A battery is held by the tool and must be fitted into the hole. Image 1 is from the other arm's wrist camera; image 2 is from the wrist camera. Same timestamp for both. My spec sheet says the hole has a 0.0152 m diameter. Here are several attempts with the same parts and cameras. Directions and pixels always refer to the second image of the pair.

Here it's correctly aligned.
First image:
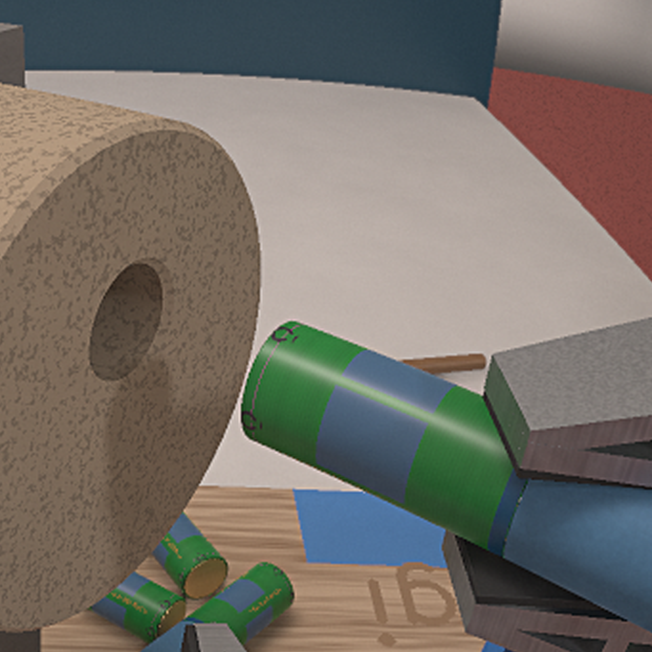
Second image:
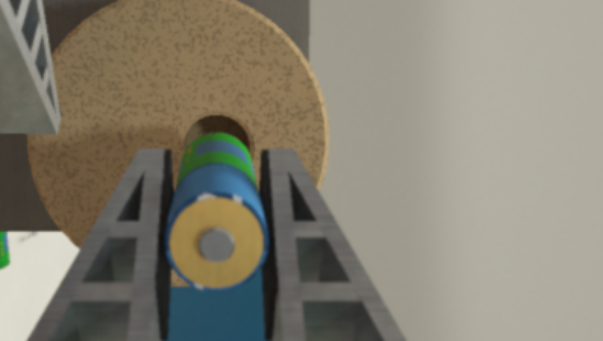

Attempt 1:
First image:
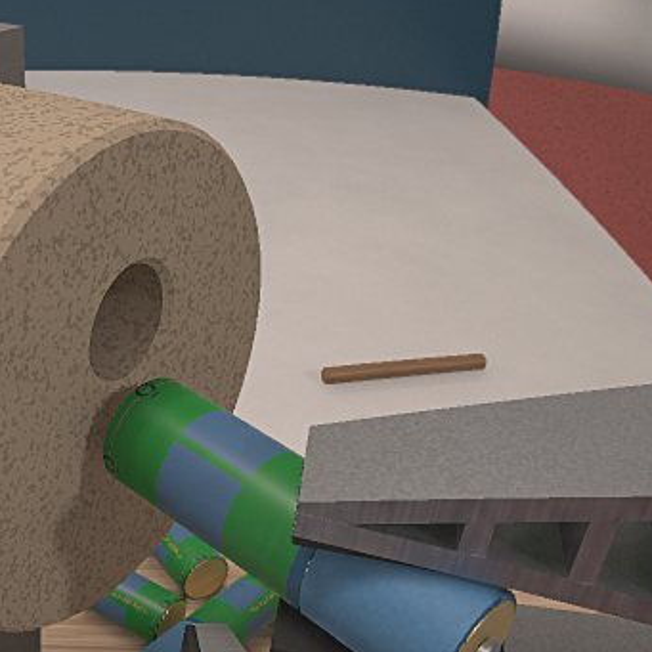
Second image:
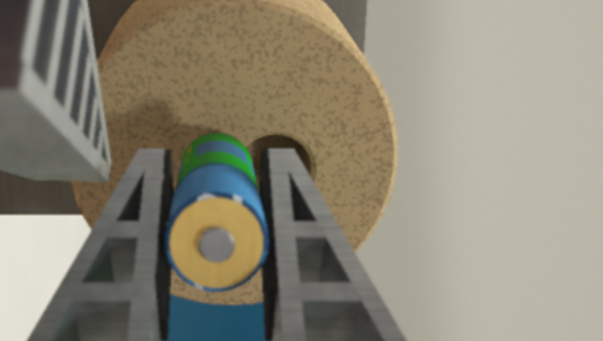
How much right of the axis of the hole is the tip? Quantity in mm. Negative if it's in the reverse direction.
-11.7
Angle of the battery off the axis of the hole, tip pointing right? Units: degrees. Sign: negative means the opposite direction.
-1
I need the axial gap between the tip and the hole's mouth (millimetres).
4.0

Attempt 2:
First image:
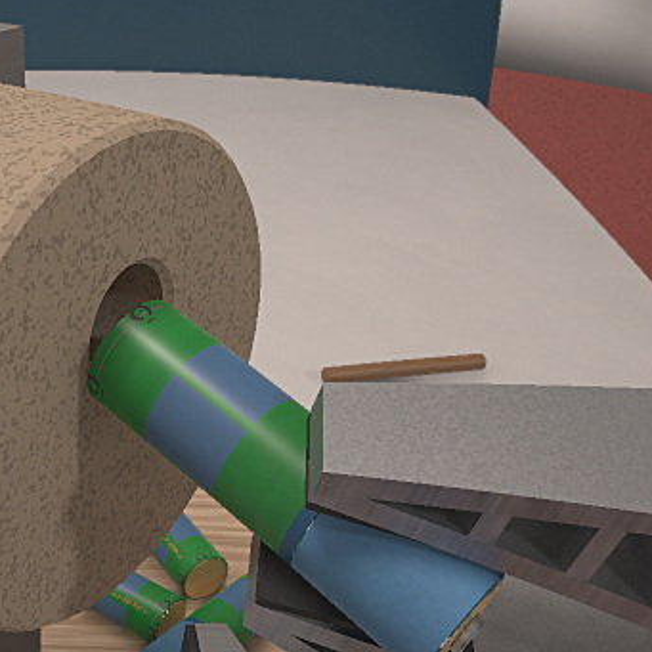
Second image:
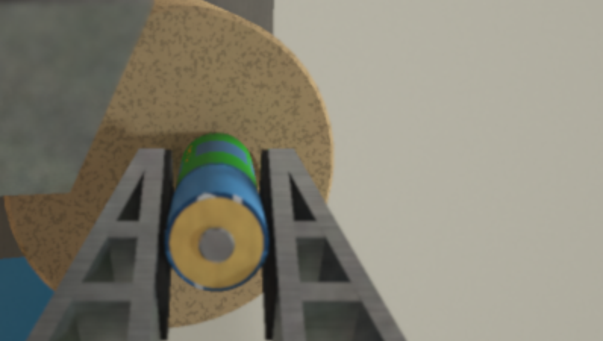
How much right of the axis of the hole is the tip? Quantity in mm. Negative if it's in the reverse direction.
-1.0
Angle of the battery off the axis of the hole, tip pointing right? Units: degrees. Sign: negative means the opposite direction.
+14
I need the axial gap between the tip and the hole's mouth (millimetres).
1.8

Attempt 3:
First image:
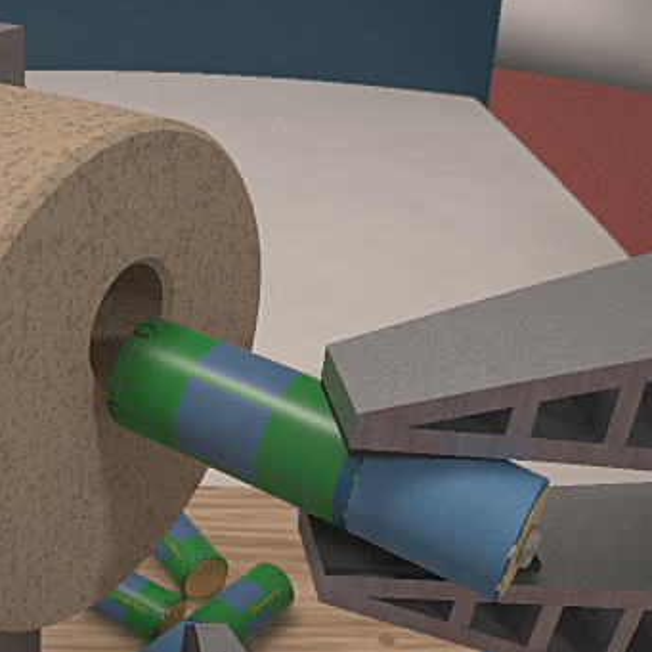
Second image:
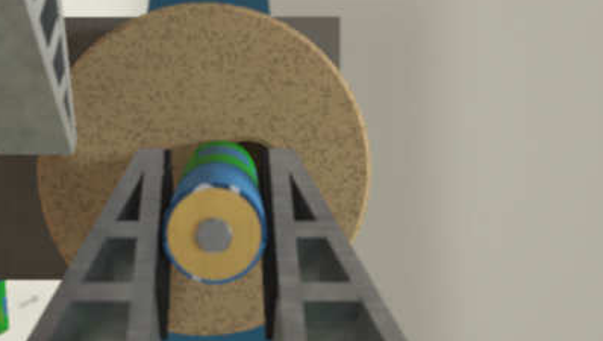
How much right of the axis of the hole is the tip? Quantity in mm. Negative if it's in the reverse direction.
-5.4
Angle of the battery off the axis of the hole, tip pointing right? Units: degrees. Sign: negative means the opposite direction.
+1
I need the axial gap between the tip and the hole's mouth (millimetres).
1.8

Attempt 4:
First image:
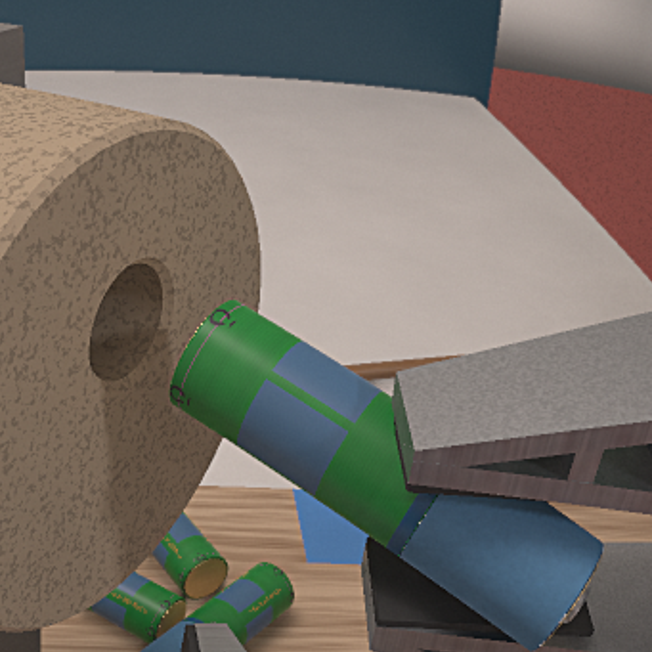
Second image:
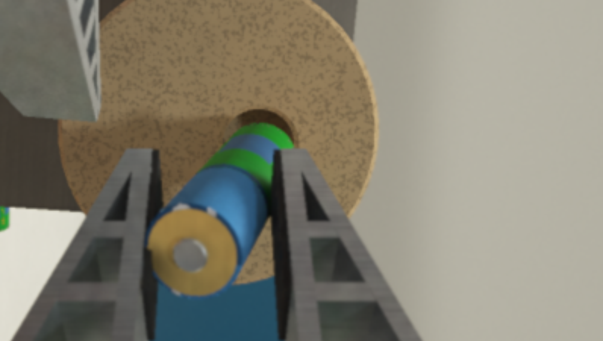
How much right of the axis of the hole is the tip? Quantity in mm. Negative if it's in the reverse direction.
0.0
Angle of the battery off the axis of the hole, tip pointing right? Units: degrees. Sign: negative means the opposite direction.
+14
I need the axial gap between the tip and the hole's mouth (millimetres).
9.9

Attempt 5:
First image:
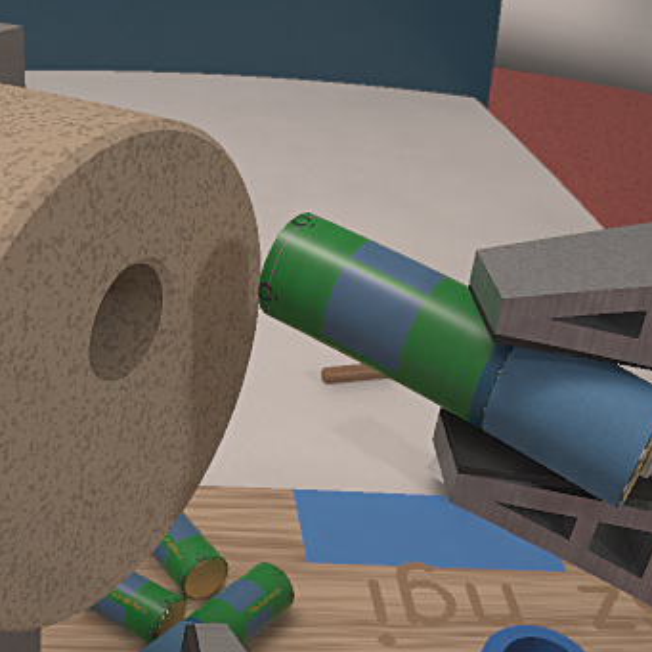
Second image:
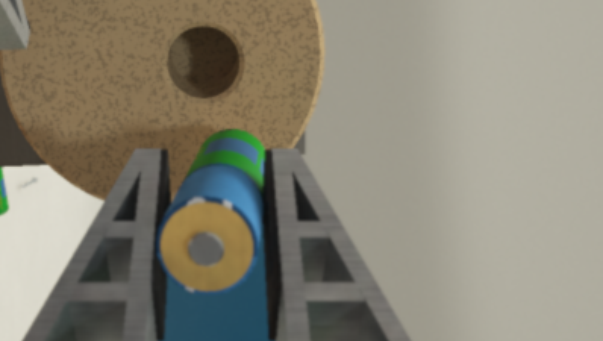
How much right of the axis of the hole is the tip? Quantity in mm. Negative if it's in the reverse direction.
+5.9
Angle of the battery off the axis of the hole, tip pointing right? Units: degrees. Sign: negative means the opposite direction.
+5
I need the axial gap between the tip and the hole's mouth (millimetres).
10.1
